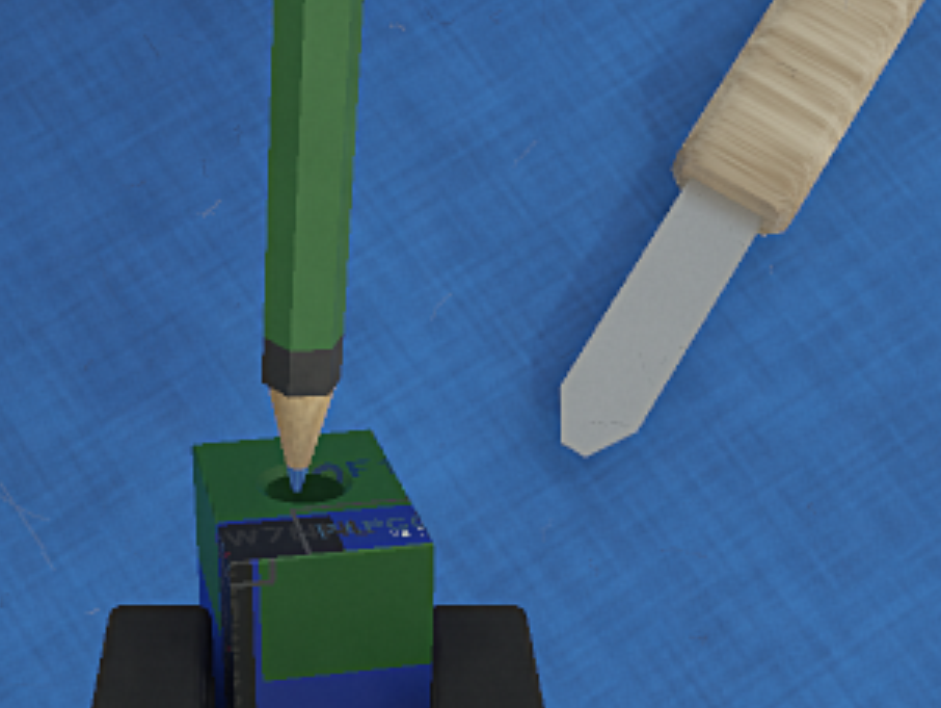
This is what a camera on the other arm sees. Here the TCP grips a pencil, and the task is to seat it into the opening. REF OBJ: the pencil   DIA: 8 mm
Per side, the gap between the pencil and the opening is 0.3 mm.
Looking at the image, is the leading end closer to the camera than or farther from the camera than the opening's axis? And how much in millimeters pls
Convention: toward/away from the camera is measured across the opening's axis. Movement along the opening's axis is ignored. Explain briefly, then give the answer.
Leading end at [296, 489], opening at [304, 482]
Gap along the axis ≈ 2.1 mm
Pushed straight in, it lands at [296, 508]
Its miss has a component of 25.5 px closer to the camera
Scale that way ≈ 4.12 px/mm
Offset = 25.5 / 4.12 = 6.2 mm
=> 6.2 mm closer

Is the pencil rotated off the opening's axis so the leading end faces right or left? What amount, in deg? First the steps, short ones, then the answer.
Leading end at [296, 489]
30 mm back along its center line: [309, 206]
If it were straight, that would be at [291, 198]
The difference has a component of 17.8 px right
At about 10.76 px/mm, that's 17.8 / 10.76 = 1.7 mm
Its tail end leans asin(1.7 / 30) = 3° that way, so its leading end points left
=> 3° left

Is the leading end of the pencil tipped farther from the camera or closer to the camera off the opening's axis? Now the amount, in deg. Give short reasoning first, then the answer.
If it were straight, the pencil would be seen about 65° from end-on
It's seen about 60° from end-on
Its tail end leans 65 - 60 = 5° closer to the camera, so its leading end points farther from the camera
=> 5° farther

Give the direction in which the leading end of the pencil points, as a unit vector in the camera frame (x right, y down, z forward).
[-0.05, 0.82, 0.58]

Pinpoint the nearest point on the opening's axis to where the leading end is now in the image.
[304, 464]
